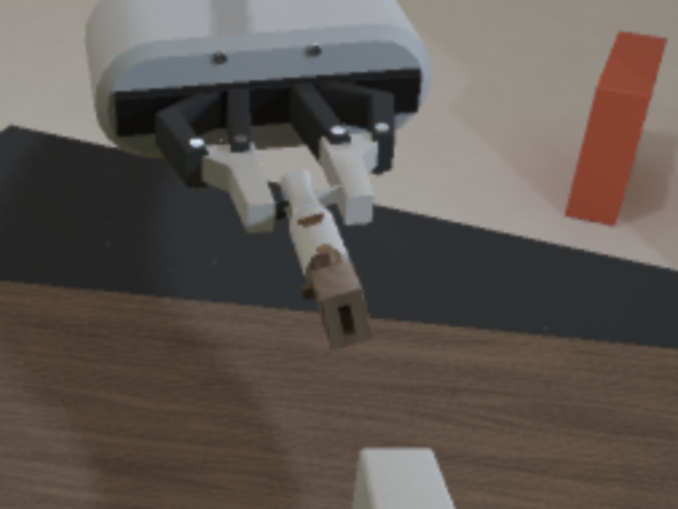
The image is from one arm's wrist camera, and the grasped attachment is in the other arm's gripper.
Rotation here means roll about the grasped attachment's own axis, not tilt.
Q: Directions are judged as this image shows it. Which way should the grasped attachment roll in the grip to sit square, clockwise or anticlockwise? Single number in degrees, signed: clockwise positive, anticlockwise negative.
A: 14

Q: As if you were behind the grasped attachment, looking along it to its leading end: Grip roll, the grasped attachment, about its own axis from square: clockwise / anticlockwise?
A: clockwise

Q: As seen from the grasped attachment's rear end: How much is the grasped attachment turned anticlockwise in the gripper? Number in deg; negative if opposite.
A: -14
